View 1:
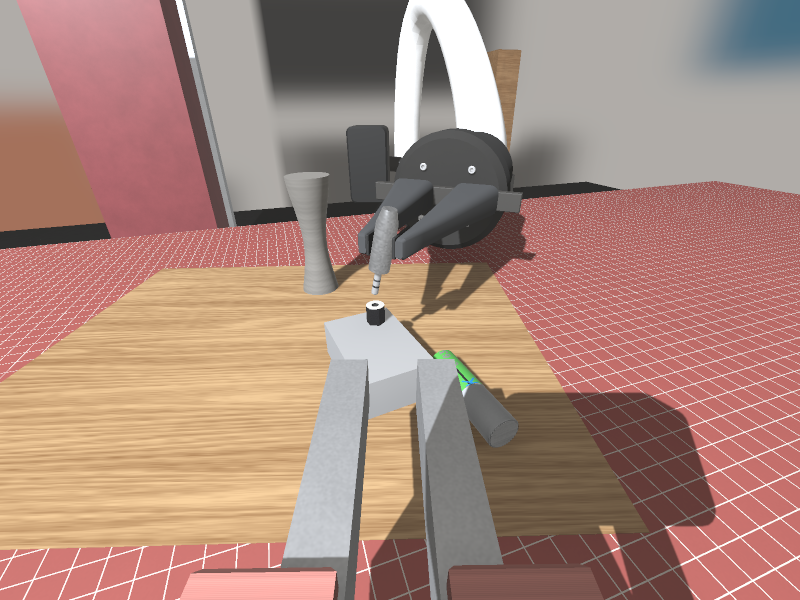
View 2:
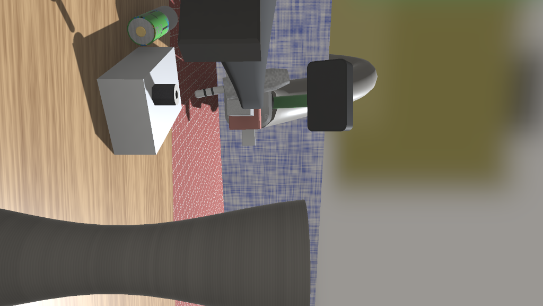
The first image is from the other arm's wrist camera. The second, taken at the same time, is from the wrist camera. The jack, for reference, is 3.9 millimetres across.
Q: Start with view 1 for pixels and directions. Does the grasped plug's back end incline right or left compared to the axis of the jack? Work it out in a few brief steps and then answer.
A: Tip at [374, 293]
30 mm back along its center line: [384, 238]
If it were straight, that would be at [371, 235]
The difference has a component of 12.8 px right
At about 2.17 px/mm, that's 12.8 / 2.17 = 5.9 mm
Its back end leans asin(5.9 / 30) = 11° that way, so its tip points left
So: Right
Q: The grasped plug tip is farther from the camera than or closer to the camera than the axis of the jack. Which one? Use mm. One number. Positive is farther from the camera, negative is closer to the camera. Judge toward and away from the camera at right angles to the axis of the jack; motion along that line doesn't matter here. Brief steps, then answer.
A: View 1: tip at [374, 293], jack at [375, 304]
View 2: tip at [195, 94], jack at [176, 94]
Let g be the gap along the axis, d the offset away from view 1's camera, and s the offset to the right in view 1
s ≈ 0.0 mm
In view 1 it looks 5.7 mm out along the axis: 0.88 g + 0.48 d = 5.7
In view 2 it looks 8.4 mm out along the axis: 0.97 g - 0.25 d = 8.4
Solving: g = 8.0 mm, d = -2.7 mm
So: -2.7
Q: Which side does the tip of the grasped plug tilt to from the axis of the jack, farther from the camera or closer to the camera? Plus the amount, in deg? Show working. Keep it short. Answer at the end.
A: Tip at [374, 293]
30 mm back along its center line: [384, 238]
If it were straight, that would be at [371, 235]
The difference has a component of 1.8 px closer to the camera
At about 0.68 px/mm, that's 1.8 / 0.68 = 2.6 mm
Its back end leans asin(2.6 / 30) = 5° that way, so its tip points farther from the camera
So: Farther, 5°
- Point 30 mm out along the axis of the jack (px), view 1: [372, 250]
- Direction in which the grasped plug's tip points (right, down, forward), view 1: [-0.19, 0.83, 0.52]
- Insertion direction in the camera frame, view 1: [0.01, 0.88, 0.47]
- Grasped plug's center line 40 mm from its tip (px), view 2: [279, 78]
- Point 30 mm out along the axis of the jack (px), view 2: [242, 94]
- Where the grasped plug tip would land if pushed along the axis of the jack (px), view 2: [178, 94]
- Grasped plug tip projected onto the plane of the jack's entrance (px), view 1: [375, 307]
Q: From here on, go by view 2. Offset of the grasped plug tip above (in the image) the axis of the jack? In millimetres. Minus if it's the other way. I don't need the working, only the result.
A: 0.0
